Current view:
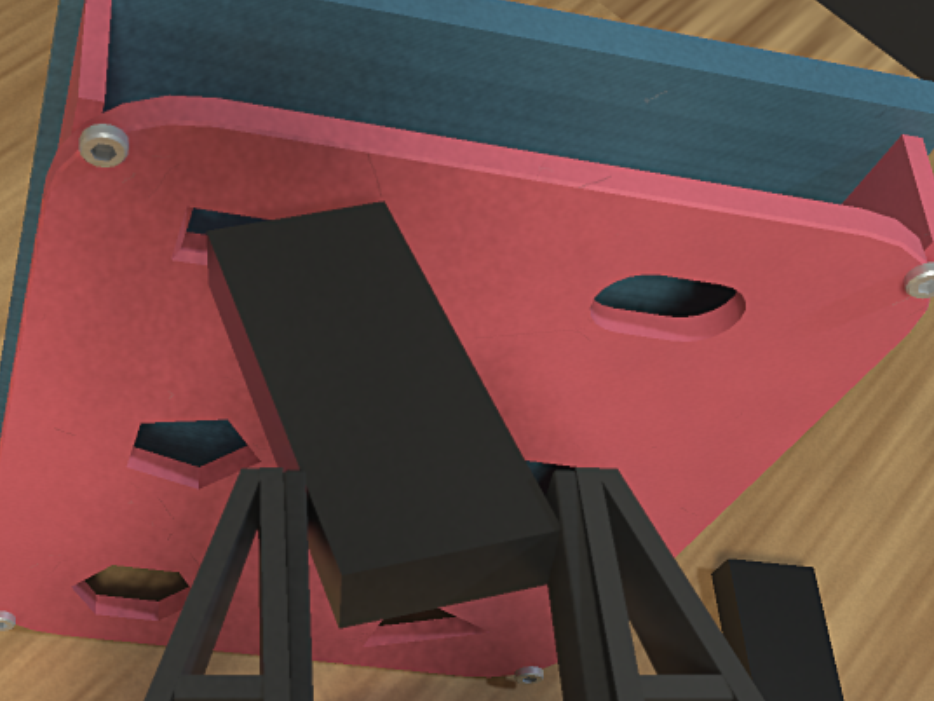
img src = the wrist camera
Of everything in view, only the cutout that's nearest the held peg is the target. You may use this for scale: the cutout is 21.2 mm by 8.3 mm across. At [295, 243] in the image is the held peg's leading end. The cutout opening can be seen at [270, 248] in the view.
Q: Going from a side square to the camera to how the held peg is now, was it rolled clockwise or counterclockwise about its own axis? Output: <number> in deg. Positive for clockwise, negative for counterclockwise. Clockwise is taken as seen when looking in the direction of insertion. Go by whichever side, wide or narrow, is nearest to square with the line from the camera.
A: +20
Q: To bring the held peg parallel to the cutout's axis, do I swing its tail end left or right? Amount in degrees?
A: Left, 15°
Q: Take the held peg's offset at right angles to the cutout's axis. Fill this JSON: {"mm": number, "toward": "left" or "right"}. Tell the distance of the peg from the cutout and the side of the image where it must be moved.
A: {"mm": 3.0, "toward": "left"}
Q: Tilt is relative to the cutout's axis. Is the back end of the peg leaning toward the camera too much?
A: Yes
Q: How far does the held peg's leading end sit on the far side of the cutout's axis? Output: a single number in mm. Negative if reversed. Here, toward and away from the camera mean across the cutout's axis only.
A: -14.0
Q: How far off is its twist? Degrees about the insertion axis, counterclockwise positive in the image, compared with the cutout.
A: +13
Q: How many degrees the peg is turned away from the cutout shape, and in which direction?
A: 13° counterclockwise
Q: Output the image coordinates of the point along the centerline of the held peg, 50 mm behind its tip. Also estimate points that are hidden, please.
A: [446, 572]
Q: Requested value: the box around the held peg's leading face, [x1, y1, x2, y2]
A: [206, 200, 384, 284]
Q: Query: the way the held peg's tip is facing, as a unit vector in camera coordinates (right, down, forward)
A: [-0.24, -0.70, 0.67]
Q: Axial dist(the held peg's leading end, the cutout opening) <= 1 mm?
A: No
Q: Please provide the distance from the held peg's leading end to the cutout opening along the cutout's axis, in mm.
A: 10.9 mm
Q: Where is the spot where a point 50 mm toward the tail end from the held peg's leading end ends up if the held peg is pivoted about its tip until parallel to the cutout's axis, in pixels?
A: [302, 653]
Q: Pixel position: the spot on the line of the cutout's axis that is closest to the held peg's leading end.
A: [270, 319]
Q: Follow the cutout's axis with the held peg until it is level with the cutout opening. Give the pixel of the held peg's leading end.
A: [294, 169]
